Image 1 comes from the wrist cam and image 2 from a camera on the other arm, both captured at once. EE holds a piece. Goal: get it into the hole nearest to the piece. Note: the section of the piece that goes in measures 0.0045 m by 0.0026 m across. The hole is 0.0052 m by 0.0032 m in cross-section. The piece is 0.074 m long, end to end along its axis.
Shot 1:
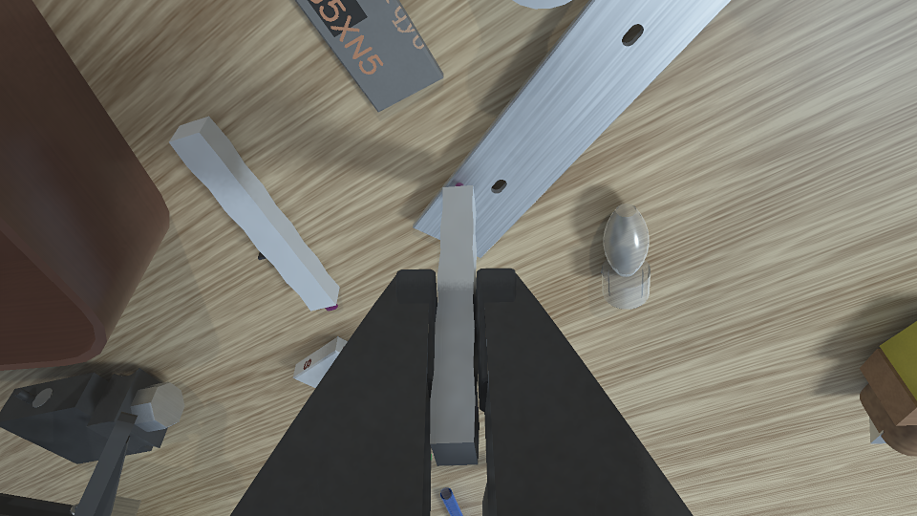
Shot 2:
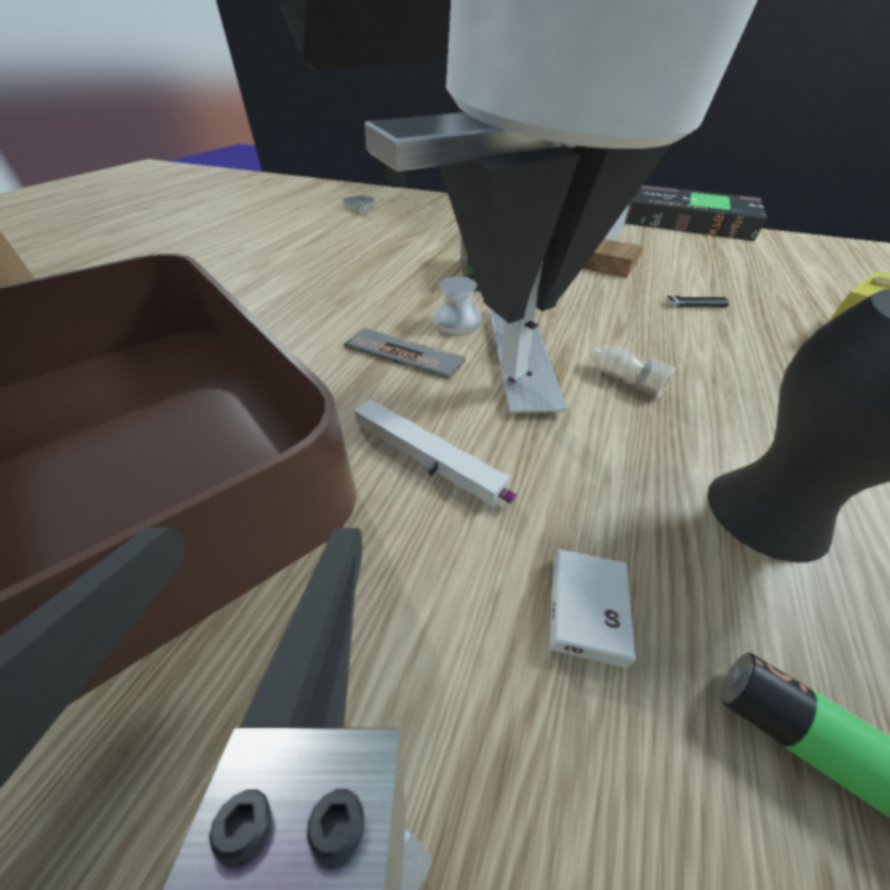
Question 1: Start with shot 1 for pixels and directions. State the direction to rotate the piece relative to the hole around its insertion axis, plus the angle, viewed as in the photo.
clockwise, 39°
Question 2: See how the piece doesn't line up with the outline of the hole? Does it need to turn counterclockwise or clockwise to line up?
clockwise
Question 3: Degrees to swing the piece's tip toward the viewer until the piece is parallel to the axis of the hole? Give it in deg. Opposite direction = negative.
1
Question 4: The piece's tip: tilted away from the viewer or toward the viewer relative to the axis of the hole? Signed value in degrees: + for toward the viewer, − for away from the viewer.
-1
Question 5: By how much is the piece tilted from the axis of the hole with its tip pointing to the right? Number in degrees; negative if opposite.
1
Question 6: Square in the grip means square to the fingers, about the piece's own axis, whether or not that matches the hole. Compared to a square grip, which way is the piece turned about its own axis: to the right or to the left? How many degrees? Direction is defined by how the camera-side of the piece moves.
left, 6°
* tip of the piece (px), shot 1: (459, 189)
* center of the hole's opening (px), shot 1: (498, 186)
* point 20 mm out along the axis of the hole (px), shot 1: (504, 237)
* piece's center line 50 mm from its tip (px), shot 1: (457, 340)
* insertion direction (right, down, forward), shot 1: [-0.02, -0.72, 0.70]
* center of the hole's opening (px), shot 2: (528, 373)
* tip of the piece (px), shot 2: (512, 380)
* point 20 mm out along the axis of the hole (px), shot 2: (536, 335)
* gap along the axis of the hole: 0.4 mm
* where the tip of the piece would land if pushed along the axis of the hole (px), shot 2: (512, 381)
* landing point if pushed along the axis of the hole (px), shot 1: (459, 188)
